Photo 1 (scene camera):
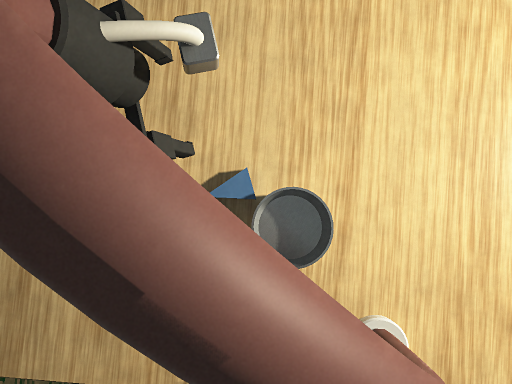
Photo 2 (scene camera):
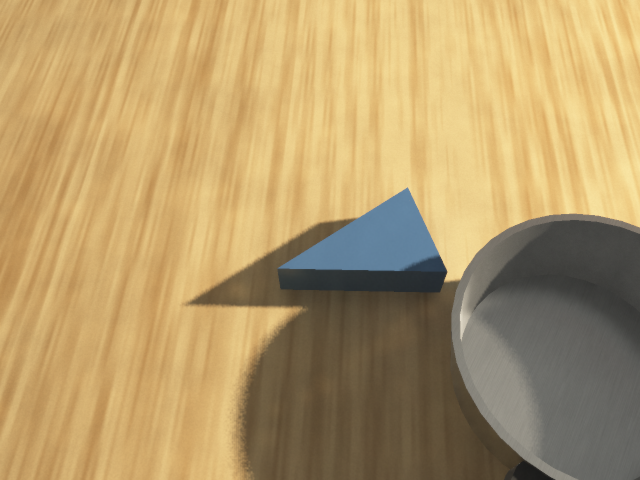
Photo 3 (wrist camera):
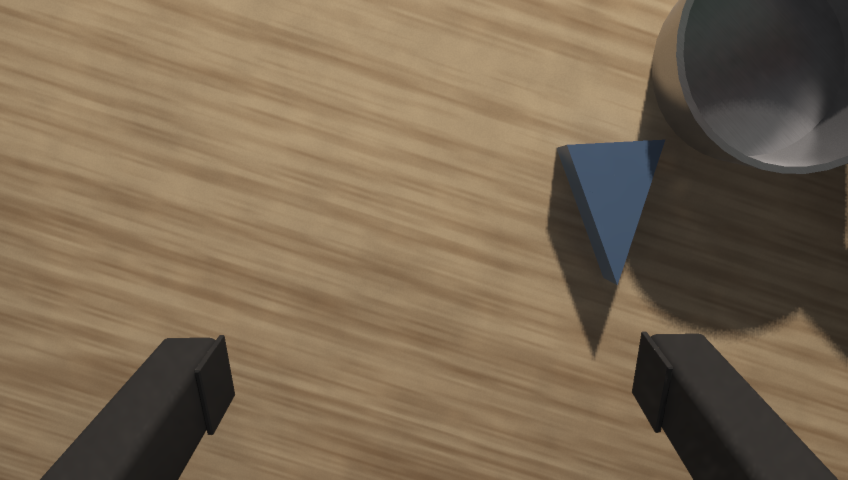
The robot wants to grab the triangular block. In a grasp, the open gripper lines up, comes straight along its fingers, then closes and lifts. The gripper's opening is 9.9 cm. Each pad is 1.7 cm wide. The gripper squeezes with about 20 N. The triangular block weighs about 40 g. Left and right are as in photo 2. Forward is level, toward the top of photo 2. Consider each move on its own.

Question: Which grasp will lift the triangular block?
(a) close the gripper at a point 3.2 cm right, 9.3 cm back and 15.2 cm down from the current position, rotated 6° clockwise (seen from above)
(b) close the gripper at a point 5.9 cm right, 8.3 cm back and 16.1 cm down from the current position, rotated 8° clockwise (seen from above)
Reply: (b)

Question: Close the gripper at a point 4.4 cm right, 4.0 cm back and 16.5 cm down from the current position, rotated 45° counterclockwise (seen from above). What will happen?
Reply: A finger hits the triangular block on the way in.

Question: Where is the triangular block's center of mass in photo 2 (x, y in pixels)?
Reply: (376, 252)
